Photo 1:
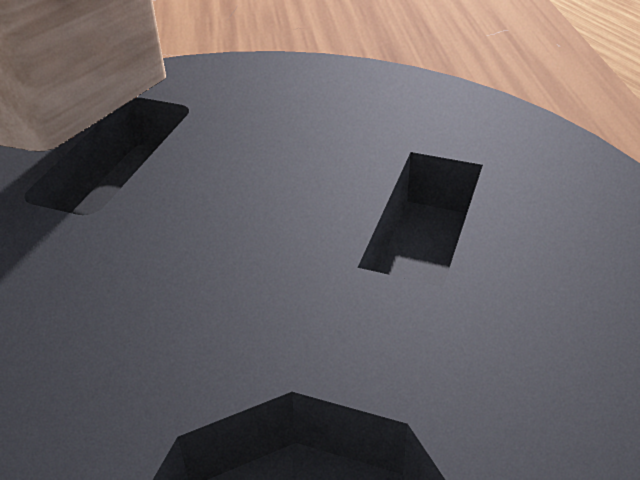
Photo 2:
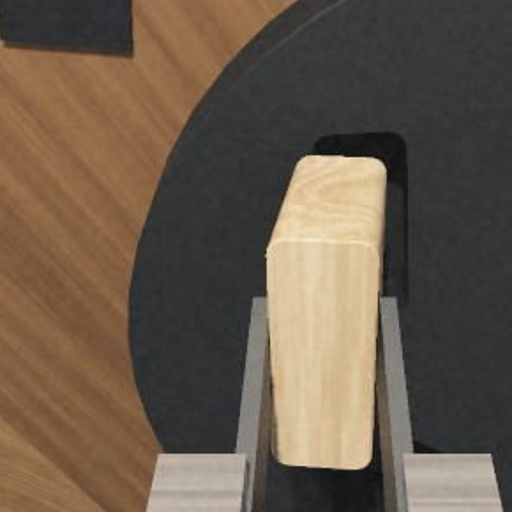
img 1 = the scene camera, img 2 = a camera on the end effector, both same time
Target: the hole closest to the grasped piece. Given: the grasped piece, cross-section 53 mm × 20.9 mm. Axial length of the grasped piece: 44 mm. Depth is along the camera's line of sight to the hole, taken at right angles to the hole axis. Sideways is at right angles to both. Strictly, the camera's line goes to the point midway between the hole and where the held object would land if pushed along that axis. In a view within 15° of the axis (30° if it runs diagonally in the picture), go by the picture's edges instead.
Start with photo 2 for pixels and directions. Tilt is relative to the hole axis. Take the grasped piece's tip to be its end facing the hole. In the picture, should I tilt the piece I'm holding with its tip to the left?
Yes

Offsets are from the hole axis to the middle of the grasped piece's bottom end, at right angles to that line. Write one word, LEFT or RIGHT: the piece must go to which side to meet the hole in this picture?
RIGHT

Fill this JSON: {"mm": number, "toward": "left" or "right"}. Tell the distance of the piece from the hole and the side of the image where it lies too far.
{"mm": 6.0, "toward": "left"}

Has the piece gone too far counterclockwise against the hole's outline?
No

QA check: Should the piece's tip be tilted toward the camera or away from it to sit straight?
The tip should be tilted 7.4° toward the camera.

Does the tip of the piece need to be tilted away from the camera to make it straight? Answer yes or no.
no
